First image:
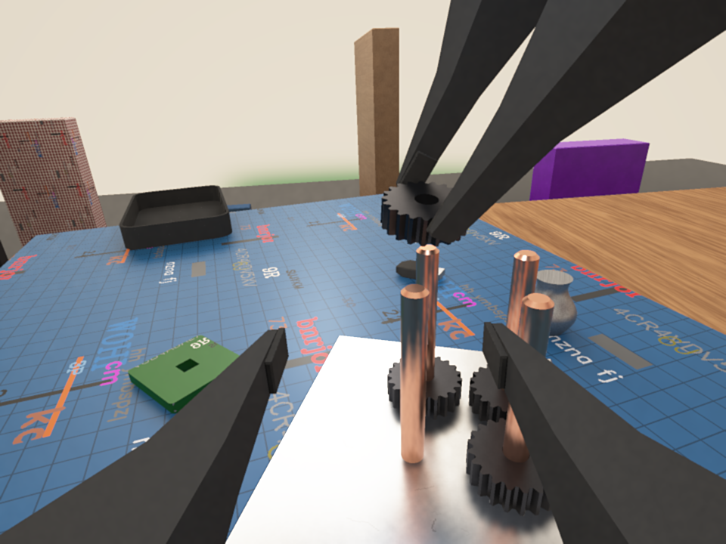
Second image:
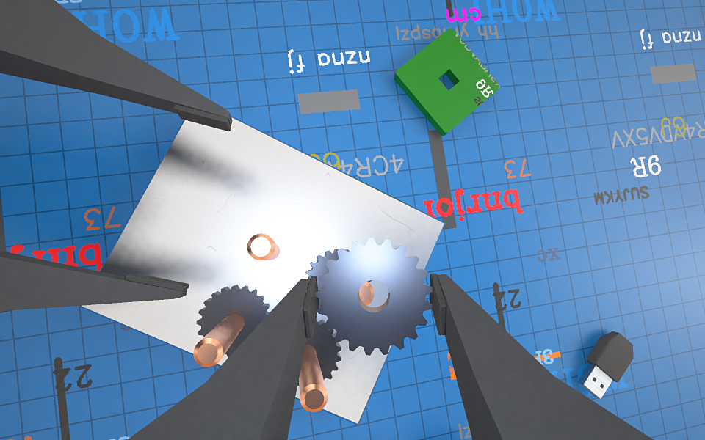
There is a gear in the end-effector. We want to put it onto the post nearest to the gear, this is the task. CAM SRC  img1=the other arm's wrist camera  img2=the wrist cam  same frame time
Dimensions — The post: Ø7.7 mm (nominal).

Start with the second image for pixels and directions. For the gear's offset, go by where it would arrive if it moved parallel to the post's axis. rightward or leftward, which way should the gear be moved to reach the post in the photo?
leftward
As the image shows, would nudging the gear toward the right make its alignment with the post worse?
Yes
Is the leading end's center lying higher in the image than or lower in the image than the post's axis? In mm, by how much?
1.0 mm higher
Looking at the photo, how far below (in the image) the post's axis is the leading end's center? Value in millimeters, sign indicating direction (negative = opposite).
-1.0
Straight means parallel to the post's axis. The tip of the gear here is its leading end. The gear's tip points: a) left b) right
b
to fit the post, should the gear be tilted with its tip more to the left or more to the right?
left
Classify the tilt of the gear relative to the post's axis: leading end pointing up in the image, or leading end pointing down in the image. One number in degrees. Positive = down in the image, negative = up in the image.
-1
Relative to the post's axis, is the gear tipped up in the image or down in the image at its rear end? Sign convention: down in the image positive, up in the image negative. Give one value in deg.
1
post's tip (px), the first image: (427, 247)
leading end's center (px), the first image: (423, 223)
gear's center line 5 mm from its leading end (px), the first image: (425, 210)
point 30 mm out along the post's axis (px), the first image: (430, 155)
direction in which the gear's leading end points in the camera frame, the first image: [-0.02, 0.82, 0.58]
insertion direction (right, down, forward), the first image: [0.03, 0.91, 0.41]
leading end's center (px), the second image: (373, 292)
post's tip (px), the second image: (361, 293)
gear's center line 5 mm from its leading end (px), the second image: (373, 294)
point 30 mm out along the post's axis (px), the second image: (387, 306)
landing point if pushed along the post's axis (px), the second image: (368, 290)
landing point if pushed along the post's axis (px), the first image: (423, 246)
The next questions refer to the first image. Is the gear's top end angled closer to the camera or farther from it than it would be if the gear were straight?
It's angled closer to the camera.
